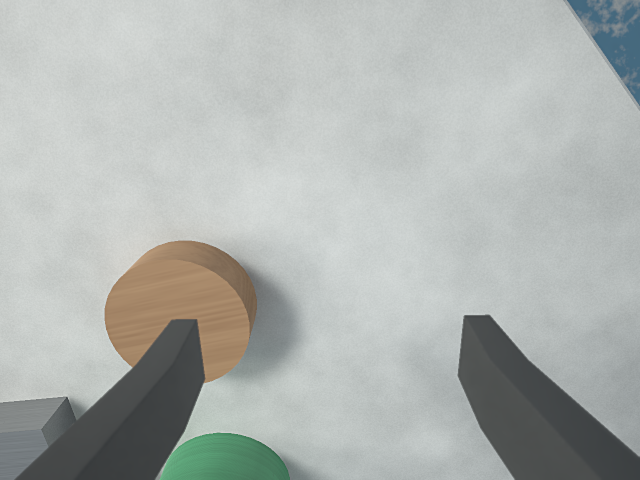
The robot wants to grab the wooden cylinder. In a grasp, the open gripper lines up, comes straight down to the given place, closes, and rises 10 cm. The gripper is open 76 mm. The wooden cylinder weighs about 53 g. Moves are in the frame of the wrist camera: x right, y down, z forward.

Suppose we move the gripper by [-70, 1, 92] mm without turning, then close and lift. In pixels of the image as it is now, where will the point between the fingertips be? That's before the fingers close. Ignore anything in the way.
[185, 306]

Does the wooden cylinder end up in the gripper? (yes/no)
yes
